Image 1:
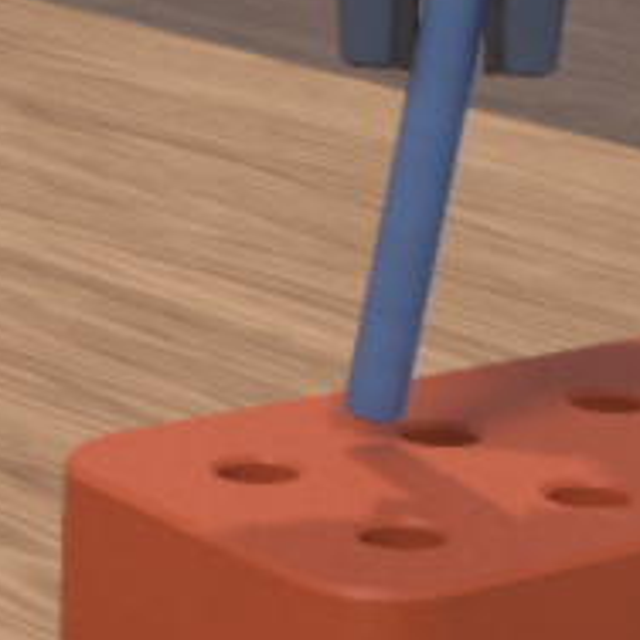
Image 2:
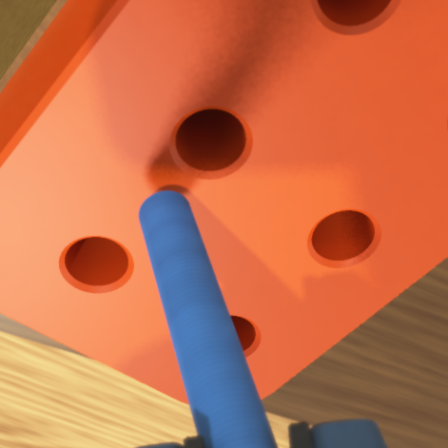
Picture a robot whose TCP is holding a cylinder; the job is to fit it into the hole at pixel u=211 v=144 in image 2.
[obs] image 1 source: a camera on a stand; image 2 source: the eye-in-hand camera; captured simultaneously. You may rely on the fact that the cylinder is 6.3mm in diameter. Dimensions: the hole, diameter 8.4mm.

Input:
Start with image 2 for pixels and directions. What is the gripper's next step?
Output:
Tilt the cylinder's tail end 9 deg to the left, pivoting on its tip. Shift the cylinder 6 mm to the right and 6 mm nearer to the camera. Then slide it straight in.
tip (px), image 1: (372, 414)
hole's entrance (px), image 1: (440, 433)
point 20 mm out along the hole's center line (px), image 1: (449, 245)
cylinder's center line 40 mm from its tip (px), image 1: (449, 36)
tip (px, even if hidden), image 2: (163, 210)
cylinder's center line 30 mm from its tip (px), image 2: (223, 397)
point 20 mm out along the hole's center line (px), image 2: (226, 250)
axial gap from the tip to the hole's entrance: 3 mm
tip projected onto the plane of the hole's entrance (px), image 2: (163, 194)
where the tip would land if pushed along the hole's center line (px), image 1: (370, 446)
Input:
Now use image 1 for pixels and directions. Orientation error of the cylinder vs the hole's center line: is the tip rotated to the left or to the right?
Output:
left
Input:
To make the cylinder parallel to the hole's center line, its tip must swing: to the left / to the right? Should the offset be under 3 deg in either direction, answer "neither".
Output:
right
